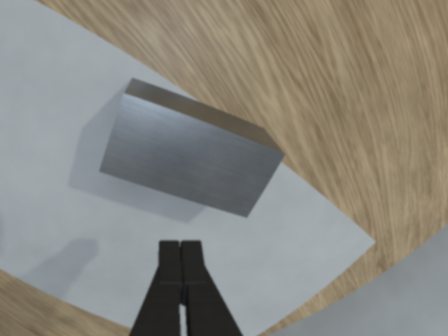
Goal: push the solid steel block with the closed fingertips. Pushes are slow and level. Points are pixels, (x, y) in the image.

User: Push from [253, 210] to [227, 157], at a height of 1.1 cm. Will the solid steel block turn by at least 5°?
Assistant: Yes.
